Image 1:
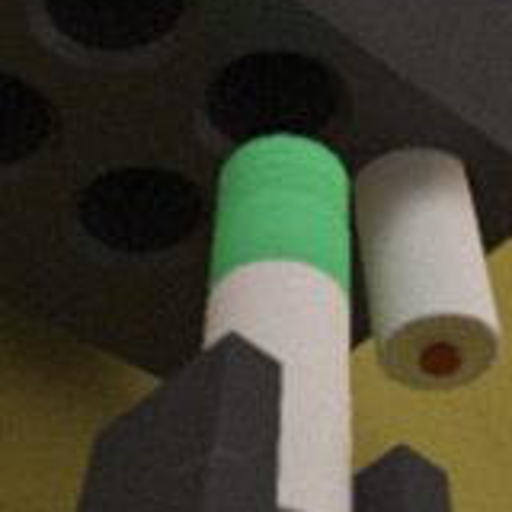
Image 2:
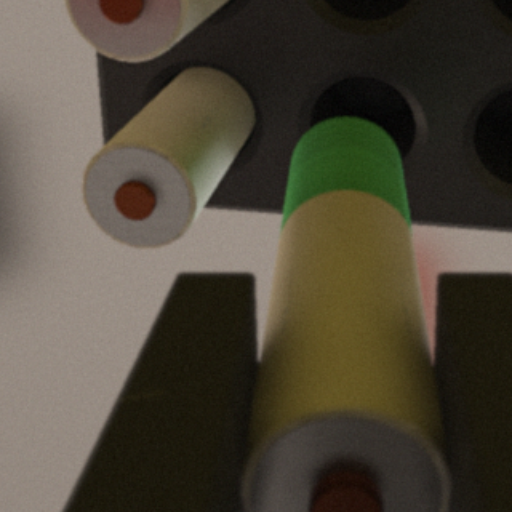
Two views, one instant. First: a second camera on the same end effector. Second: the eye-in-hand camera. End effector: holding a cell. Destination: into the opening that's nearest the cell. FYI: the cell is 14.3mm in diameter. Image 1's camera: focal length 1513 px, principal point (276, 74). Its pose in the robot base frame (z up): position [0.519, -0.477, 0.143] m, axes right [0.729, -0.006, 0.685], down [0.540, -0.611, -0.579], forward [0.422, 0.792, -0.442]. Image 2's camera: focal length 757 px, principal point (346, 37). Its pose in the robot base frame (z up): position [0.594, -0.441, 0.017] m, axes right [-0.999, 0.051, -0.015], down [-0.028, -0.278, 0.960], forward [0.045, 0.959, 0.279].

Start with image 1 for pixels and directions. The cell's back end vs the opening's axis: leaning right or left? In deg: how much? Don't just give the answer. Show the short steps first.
Leading end at (283, 184)
20 mm back along its center line: (278, 311)
If it were straight, that would be at (296, 323)
The difference has a component of 17.5 px left
At about 9.86 px/mm, that's 17.5 / 9.86 = 1.8 mm
Its back end leans asin(1.8 / 20) = 5° that way, so its leading end points right
Answer: 5 degrees left

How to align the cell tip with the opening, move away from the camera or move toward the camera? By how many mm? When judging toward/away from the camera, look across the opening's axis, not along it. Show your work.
Image 1: leading end at (283, 184), opening at (272, 111)
Image 2: leading end at (346, 166), opening at (361, 131)
Let g be the gap along the axis, d the offset away from image 1's camera, and s the offset to the right in image 1
s ≈ 0.5 mm
In image 1 it looks 8.3 mm out along the axis: 0.67 g + 0.74 d = 8.3
In image 2 it looks 5.0 mm out along the axis: 0.41 g - 0.45 d + 0.8 s = 5.0
Solving: g = 11.8 mm, d = 0.5 mm
Answer: 0.5 mm toward

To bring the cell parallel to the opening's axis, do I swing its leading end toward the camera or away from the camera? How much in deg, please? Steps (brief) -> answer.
If it were straight, the cell would be seen about 45° from end-on
It's seen about 40° from end-on
Its back end leans 45 - 40 = 5° toward the camera, so its leading end points away from the camera
Answer: 5 degrees toward

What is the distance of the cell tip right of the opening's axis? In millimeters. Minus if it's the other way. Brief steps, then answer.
Leading end at (283, 184), opening at (272, 111)
Gap along the axis ≈ 11.8 mm
Pushed straight in, it lands at (276, 113)
Its miss has a component of 4.2 px right
Scale that way ≈ 8.51 px/mm
Offset = 4.2 / 8.51 = 0.5 mm
Answer: 0.5
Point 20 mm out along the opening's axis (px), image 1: (283, 235)
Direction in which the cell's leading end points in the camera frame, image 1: [0.03, -0.58, 0.81]
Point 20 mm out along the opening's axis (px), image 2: (342, 196)
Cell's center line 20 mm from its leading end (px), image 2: (346, 251)
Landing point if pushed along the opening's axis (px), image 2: (356, 131)
